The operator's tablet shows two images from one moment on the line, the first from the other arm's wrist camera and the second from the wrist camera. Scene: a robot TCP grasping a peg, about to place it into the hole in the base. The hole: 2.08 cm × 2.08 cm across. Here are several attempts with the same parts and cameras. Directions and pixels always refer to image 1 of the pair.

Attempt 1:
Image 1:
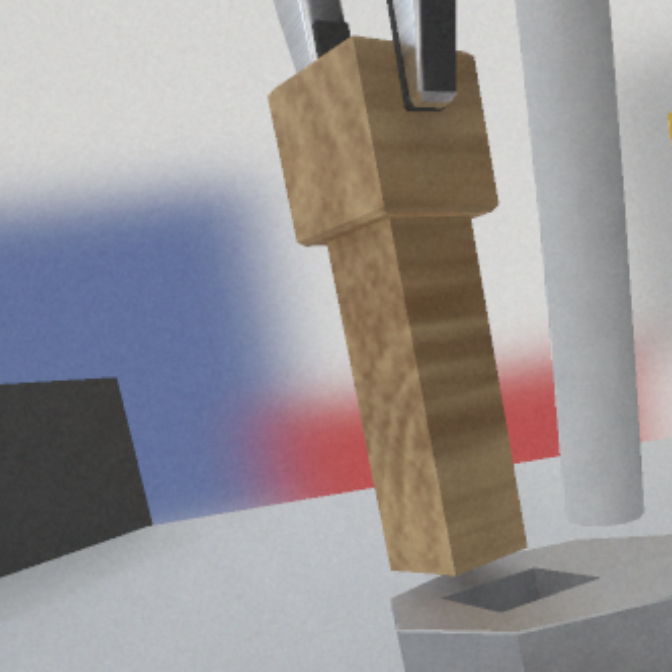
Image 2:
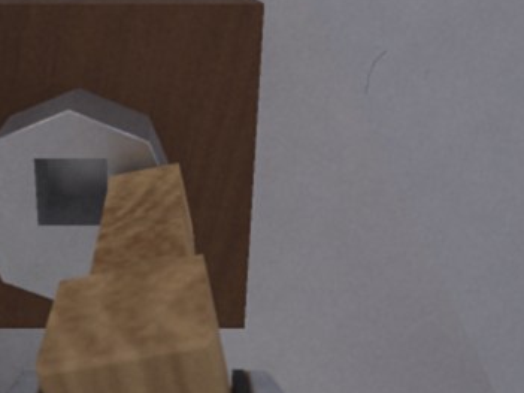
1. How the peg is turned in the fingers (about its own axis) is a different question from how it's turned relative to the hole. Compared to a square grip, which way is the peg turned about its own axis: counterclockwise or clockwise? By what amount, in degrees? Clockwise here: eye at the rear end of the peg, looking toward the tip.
Counterclockwise, 13°
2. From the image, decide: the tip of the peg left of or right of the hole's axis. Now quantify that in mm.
Left, 10.0 mm
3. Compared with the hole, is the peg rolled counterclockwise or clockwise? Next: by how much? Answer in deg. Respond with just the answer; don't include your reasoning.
Counterclockwise, 13°
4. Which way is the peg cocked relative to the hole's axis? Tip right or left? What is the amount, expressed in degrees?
Left, 1°
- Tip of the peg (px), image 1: [459, 559]
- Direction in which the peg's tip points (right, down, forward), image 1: [0.17, 0.97, 0.15]

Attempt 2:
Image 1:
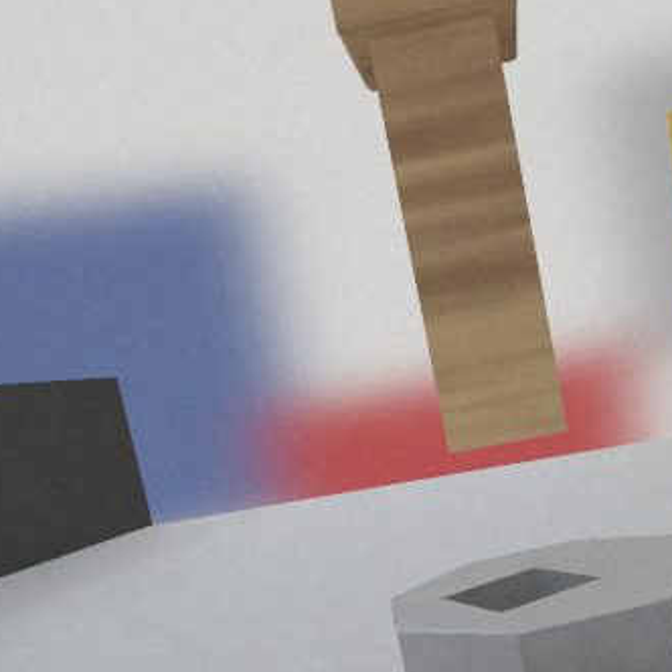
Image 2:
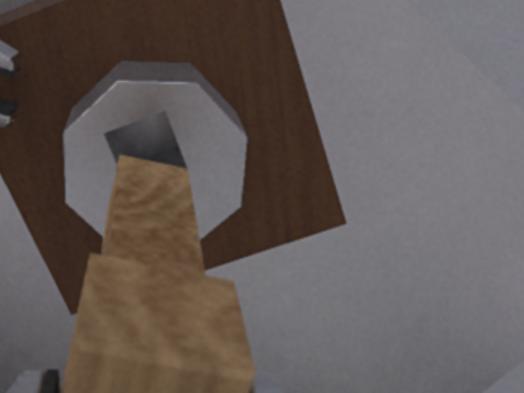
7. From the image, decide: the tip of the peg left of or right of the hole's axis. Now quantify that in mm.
Right, 3.2 mm
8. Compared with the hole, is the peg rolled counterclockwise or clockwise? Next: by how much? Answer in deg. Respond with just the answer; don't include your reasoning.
Clockwise, 33°
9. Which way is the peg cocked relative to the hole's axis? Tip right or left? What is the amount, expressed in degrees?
0°
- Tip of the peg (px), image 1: [509, 438]
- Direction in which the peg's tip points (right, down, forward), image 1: [0.19, 0.97, 0.13]

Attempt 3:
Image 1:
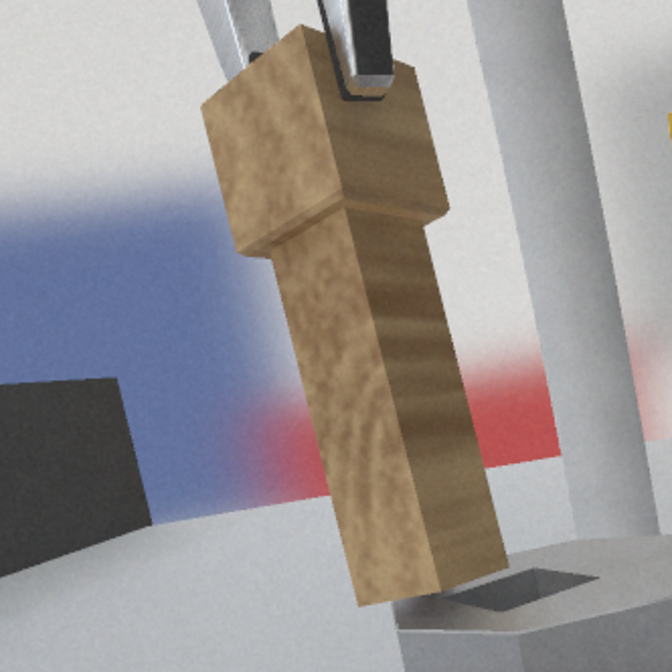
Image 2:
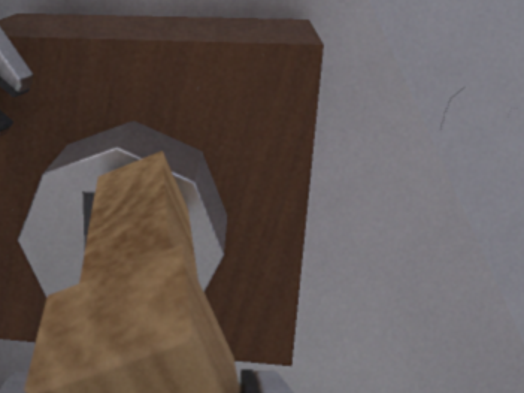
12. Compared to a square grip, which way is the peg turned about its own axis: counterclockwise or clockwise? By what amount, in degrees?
Counterclockwise, 23°
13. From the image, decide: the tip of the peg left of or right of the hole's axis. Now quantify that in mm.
Left, 14.6 mm
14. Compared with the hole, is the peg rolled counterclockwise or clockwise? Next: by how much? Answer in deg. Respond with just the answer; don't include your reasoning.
Counterclockwise, 23°
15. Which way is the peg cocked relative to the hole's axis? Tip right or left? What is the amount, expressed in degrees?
Right, 3°
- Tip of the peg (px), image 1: [434, 587]
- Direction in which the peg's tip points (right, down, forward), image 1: [0.24, 0.97, -0.01]

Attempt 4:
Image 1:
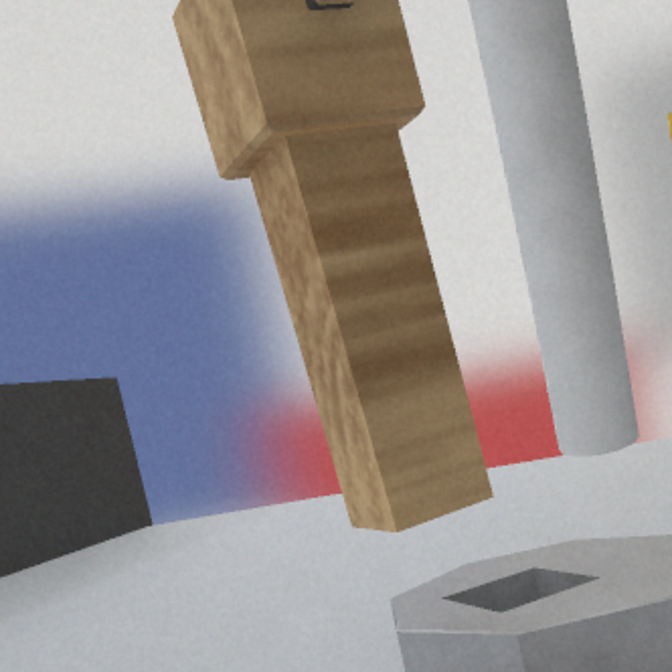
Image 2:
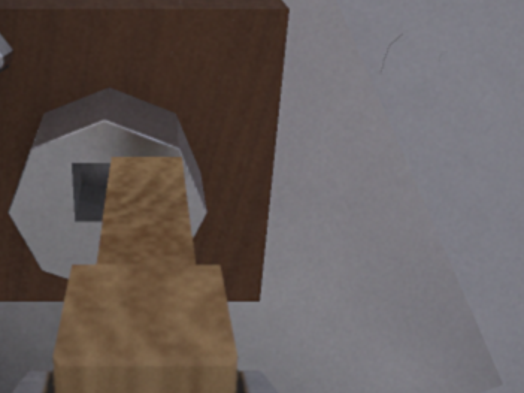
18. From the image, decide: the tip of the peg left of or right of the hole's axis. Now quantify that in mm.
Left, 14.5 mm
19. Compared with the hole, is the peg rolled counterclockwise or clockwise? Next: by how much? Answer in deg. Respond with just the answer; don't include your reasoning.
0°
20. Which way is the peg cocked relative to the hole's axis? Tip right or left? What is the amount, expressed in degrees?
Right, 4°
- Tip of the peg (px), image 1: [421, 512]
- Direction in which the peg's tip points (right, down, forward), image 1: [0.25, 0.95, 0.17]
